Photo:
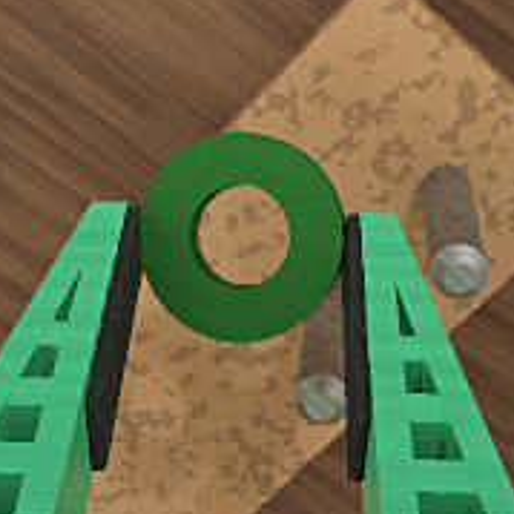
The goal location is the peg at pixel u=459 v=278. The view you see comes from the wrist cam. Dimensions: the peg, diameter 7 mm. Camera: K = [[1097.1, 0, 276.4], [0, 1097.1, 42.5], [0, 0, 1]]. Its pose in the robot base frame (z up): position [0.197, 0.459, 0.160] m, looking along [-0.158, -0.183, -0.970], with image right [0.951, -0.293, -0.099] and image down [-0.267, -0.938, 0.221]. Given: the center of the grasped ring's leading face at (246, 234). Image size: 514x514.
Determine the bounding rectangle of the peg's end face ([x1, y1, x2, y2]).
[443, 263, 475, 292]

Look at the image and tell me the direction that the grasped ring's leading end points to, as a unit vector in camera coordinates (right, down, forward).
[0.16, 0.14, 0.98]

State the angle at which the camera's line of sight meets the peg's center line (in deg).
25 degrees

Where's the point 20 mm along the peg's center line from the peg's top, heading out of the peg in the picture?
(472, 365)

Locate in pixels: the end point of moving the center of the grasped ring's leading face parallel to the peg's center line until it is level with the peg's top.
(257, 200)

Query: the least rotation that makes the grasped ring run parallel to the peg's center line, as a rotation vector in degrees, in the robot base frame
[21, -2, 0]

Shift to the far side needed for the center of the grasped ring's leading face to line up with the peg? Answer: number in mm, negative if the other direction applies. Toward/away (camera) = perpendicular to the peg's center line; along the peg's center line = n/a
7.5

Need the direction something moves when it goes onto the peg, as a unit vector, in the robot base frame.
[0.00, 0.00, -1.00]

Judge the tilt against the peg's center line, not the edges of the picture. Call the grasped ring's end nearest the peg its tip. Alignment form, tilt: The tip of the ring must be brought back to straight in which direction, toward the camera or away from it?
The tip must be brought back 20° toward the camera.

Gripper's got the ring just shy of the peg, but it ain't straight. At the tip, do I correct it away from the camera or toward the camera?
Toward

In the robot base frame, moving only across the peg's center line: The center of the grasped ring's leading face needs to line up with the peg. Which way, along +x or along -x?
+x

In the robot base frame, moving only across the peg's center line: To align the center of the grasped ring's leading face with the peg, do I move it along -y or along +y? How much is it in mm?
-y, 15.2 mm

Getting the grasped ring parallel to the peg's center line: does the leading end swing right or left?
Left
